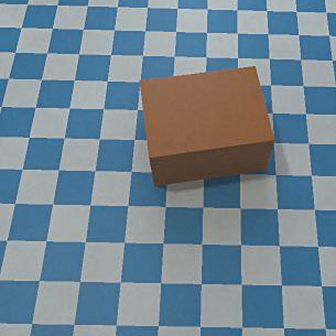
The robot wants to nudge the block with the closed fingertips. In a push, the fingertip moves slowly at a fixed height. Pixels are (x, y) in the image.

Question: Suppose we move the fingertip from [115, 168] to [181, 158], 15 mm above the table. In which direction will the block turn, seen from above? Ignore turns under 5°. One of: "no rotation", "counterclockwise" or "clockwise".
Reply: counterclockwise
